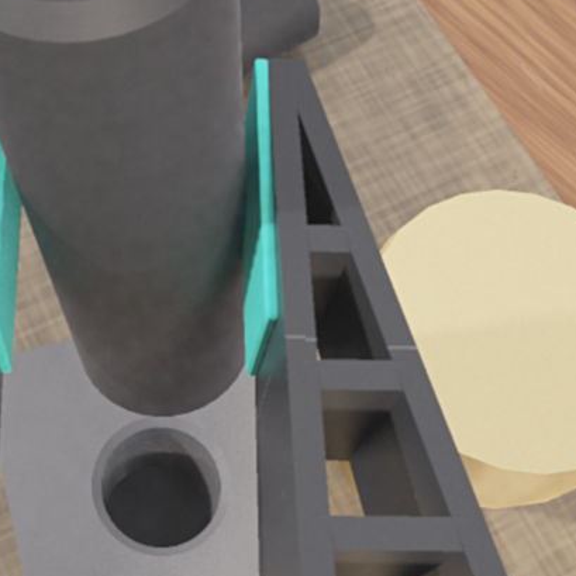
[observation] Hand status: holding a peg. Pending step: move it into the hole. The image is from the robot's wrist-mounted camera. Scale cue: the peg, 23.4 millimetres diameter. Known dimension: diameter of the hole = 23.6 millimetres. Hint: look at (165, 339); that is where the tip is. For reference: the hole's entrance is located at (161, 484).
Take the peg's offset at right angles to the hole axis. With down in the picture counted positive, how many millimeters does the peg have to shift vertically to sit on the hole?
3 mm
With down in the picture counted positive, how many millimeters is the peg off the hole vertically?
-3 mm
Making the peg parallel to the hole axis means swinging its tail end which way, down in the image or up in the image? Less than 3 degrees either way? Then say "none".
down
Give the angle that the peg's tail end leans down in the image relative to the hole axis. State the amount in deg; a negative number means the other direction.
-4
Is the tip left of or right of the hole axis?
left
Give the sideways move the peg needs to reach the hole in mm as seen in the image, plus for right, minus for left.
+2 mm
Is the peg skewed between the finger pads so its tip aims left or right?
right
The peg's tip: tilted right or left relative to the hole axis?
right
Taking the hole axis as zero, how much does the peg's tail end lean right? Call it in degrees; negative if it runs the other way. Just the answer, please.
-6
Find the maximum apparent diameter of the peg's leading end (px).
142
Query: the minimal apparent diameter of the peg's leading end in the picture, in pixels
130
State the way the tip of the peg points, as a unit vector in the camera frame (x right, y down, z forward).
[0.09, 0.50, 0.86]
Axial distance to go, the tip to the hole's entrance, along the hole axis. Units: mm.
Unclear from nearly end-on: probably 72 to 96 mm. A side view would help.
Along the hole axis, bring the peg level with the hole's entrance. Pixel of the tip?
(152, 468)
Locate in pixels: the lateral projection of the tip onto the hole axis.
(178, 361)
